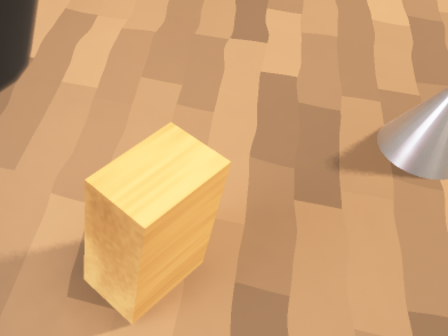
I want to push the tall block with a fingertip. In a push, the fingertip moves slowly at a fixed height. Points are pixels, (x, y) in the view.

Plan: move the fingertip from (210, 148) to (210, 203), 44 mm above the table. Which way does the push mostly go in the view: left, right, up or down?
down

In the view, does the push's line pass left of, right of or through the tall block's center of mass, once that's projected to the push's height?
Right of it

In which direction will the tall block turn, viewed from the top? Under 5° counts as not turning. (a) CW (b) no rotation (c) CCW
a
